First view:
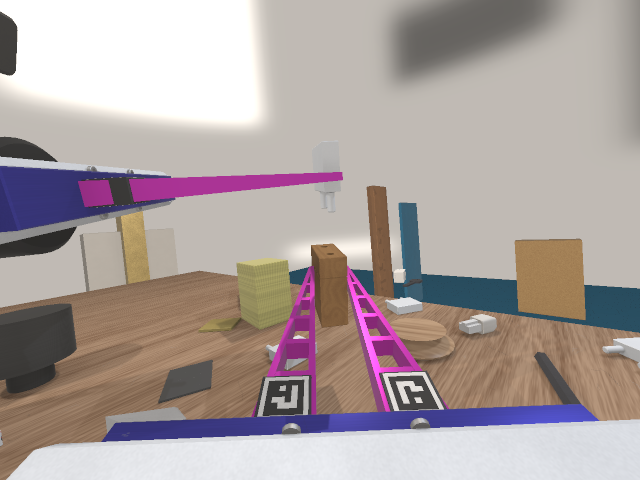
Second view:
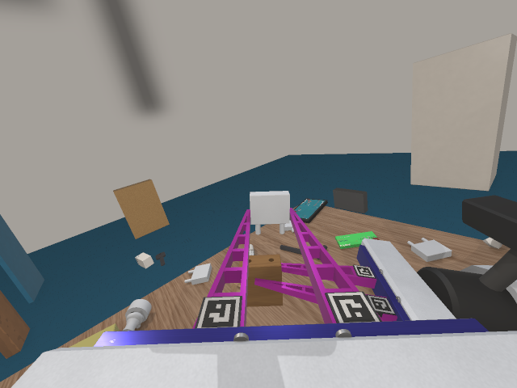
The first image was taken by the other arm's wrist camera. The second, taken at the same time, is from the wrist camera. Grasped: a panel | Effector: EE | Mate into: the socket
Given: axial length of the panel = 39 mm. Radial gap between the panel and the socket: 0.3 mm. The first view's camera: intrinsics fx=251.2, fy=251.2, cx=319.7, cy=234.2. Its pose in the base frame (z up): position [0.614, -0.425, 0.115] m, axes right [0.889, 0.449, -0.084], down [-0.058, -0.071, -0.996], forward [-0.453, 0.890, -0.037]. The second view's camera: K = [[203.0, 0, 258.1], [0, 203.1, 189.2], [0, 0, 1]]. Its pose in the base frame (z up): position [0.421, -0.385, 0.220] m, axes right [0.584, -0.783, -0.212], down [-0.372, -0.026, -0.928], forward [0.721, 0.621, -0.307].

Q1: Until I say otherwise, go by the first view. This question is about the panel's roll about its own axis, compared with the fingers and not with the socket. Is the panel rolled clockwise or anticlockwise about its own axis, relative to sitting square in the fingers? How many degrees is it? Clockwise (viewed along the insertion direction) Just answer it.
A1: 0.8° clockwise

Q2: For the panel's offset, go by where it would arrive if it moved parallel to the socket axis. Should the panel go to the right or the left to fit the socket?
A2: It should go to the left.

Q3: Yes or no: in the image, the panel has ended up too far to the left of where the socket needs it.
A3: No

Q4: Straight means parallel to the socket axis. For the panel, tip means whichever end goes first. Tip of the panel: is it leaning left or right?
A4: Right.

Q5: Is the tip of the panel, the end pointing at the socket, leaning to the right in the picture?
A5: Yes

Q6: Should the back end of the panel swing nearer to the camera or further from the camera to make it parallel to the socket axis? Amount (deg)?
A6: 2.3° further

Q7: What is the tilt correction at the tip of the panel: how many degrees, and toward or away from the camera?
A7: 2.3° toward the camera

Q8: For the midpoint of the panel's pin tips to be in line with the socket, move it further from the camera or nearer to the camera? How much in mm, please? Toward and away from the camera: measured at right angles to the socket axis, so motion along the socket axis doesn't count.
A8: 10.9 mm further

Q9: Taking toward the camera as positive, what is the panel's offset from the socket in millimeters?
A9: 10.9 mm
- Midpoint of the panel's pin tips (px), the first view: (327, 210)
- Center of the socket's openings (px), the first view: (327, 250)
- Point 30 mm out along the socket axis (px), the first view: (325, 207)
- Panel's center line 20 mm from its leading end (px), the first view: (325, 178)
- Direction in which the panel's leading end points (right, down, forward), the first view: [0.07, 0.97, 0.22]
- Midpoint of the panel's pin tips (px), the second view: (270, 233)
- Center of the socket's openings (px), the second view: (260, 260)
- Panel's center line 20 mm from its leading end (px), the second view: (269, 213)
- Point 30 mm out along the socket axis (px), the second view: (258, 232)
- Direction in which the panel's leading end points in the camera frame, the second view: [0.03, 0.94, 0.33]
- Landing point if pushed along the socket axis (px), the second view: (271, 260)
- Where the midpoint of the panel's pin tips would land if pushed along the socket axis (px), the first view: (329, 254)

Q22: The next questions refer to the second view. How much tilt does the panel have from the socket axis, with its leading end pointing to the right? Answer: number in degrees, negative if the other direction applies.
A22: -1.8

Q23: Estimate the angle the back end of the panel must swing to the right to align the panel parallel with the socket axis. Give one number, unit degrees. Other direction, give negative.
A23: -1.8
